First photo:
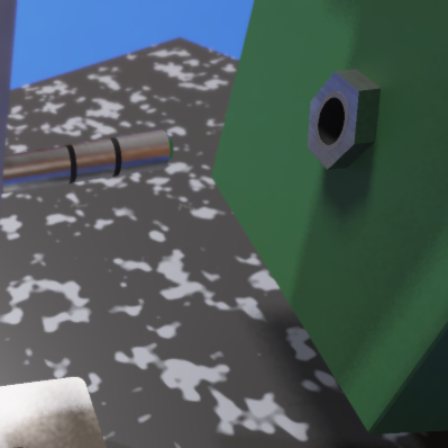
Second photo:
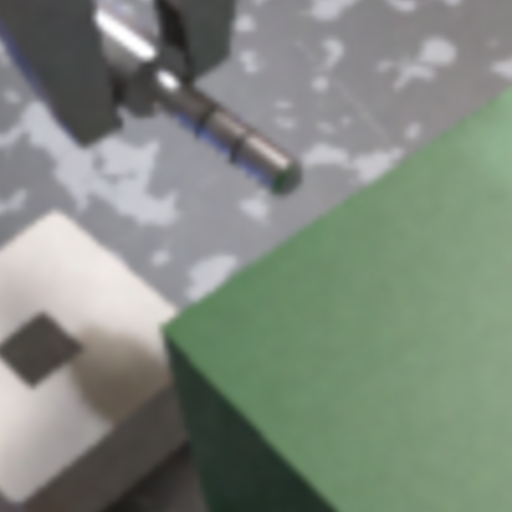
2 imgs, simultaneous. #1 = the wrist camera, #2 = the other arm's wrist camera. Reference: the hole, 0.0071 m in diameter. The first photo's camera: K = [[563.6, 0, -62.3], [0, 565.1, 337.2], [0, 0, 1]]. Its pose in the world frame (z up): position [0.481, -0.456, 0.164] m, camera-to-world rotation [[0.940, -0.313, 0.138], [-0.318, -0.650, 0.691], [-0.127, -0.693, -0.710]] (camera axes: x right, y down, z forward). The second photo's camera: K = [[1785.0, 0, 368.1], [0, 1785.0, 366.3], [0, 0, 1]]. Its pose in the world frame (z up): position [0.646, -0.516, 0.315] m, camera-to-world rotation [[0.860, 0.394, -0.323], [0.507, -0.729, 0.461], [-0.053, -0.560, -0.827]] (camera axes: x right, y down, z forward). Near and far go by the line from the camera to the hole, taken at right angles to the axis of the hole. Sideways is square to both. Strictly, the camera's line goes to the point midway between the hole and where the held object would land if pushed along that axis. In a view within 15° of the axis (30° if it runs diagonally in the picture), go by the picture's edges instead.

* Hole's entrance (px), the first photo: (331, 121)
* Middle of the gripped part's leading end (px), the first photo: (167, 148)
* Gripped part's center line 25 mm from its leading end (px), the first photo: (23, 171)
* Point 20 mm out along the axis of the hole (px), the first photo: (198, 136)
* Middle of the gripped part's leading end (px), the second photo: (292, 183)
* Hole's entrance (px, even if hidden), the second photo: (369, 274)
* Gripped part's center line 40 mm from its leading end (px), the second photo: (113, 52)
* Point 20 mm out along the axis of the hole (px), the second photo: (280, 192)
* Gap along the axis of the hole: 23.1 mm
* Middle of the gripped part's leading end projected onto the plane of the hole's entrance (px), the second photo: (393, 276)
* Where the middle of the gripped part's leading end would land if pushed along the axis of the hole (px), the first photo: (310, 133)

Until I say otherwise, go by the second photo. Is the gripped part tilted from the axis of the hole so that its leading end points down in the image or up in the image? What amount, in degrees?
Up, 5°

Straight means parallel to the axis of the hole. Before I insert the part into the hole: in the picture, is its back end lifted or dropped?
Dropped

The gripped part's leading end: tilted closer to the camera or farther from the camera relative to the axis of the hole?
Farther

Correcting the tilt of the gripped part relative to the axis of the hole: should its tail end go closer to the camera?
No

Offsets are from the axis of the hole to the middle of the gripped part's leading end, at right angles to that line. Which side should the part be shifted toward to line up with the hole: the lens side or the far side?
the lens side

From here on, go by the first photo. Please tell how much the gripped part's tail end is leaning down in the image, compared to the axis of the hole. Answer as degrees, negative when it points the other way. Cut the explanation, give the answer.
3

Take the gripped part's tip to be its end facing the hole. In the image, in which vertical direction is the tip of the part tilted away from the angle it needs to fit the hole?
Up
